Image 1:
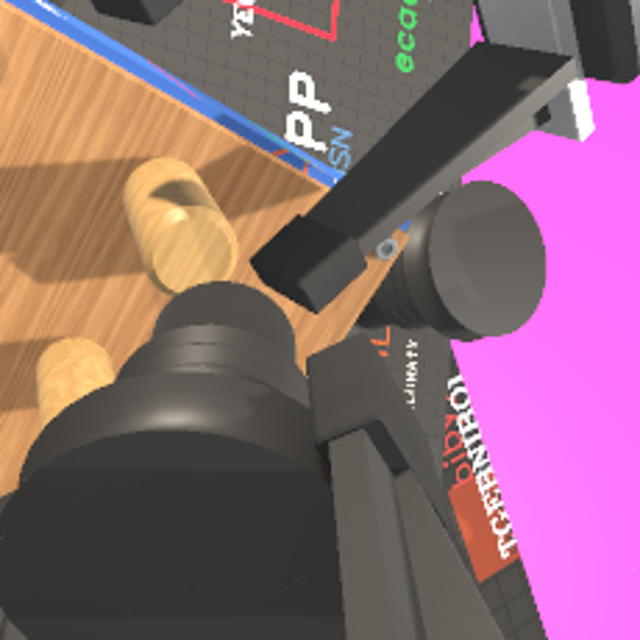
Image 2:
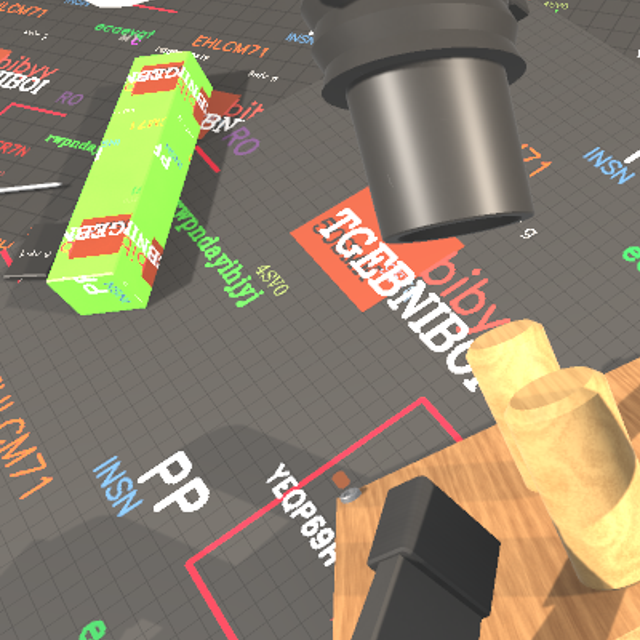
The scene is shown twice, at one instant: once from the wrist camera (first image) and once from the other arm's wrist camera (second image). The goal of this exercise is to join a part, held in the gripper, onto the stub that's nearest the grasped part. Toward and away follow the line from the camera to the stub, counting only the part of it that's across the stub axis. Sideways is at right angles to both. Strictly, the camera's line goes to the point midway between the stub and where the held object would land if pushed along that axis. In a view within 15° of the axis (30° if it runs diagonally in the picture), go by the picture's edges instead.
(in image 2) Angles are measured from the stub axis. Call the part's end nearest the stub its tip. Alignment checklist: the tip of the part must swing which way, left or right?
right

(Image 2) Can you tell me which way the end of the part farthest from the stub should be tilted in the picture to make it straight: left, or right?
Left

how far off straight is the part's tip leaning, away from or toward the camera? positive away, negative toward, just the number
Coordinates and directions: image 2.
-12°

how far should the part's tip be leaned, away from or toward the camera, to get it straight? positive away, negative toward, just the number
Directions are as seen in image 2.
+12°

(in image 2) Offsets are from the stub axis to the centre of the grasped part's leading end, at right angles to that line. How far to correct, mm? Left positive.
-3.8 mm

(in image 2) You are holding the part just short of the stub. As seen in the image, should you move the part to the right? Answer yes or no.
Yes

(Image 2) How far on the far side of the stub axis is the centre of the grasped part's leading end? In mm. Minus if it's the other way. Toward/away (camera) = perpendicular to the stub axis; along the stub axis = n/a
4.8
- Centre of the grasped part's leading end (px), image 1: [223, 347]
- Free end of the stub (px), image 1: [192, 257]
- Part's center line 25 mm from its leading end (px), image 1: [212, 418]
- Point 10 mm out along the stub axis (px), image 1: [200, 273]
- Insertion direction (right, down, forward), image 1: [-0.20, -0.55, 0.81]
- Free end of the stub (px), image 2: [550, 387]
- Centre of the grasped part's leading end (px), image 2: [460, 229]
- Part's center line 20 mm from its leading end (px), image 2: [433, 112]
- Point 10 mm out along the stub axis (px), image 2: [531, 341]
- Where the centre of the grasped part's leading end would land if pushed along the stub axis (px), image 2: [530, 387]
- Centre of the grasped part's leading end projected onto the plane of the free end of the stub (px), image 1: [194, 283]
